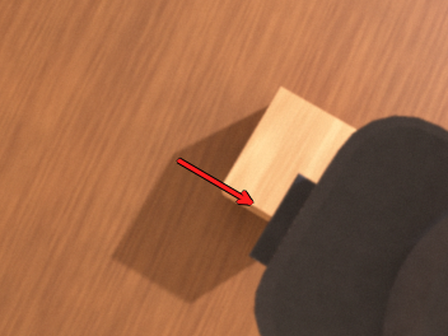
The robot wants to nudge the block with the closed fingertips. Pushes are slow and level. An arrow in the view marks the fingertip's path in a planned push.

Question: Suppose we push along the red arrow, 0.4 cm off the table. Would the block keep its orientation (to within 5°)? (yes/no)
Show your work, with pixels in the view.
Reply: The push goes from [179, 160] to [250, 202].
In the view, it goes mostly right.
The center of mass is at [288, 163].
The push's line passes below the center of mass.
Pushing right, below the center of mass, turns it counterclockwise.
Answer: no
